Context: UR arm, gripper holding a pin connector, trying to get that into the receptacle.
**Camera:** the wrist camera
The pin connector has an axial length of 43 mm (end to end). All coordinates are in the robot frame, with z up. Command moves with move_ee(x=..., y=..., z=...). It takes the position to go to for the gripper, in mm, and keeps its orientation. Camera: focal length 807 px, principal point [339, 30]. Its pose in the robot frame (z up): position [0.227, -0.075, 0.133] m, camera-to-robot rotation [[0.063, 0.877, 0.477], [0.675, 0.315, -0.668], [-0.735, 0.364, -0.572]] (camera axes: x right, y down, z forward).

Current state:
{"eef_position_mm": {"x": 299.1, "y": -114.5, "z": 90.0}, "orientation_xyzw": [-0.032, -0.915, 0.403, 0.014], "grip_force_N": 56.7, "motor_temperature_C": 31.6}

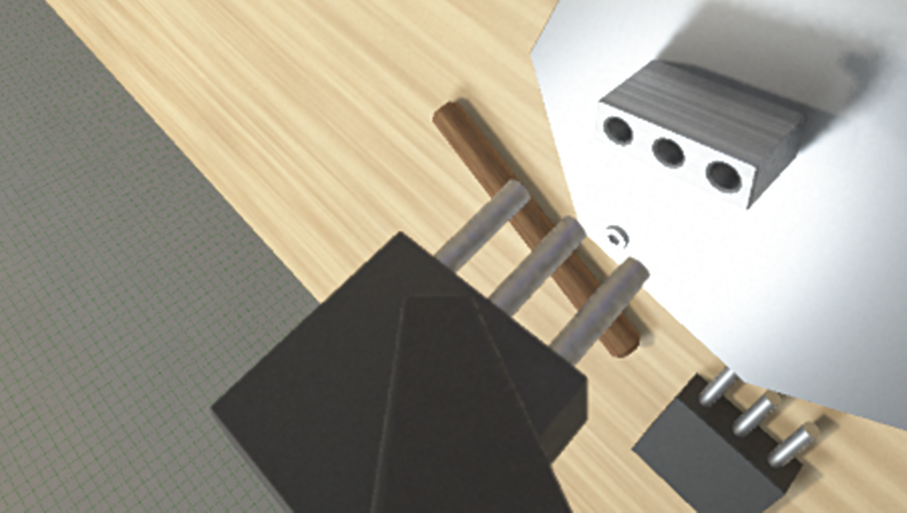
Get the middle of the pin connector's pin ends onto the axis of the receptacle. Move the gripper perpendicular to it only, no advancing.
move_ee(x=307.8, y=-118.3, z=90.0)

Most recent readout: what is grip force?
56.7 N

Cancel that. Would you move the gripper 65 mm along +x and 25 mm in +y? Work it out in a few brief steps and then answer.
Now at {"x": 299.1, "y": -114.5, "z": 90.0}
Move by {"x": 65.0, "y": 25.0, "z": 0.0}
x: 299.1 + 65.0 = 364.1
y: -114.5 + 25.0 = -89.5
z: 90.0 + 0.0 = 90.0
So: move_ee(x=364.1, y=-89.5, z=90.0)
